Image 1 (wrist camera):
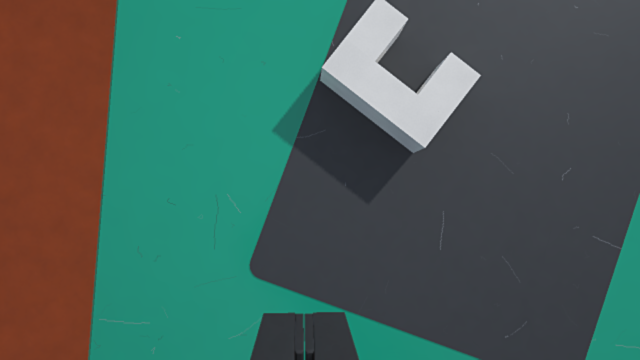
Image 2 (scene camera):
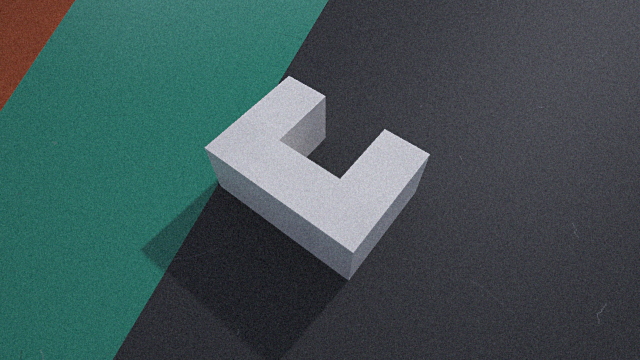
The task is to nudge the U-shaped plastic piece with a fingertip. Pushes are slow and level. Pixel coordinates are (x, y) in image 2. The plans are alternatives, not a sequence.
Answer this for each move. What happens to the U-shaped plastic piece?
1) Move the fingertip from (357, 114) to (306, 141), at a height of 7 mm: It slides, and turns counterclockwise by about 20° (seen from above).
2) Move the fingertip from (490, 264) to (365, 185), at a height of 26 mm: It slides along with almost no turn.
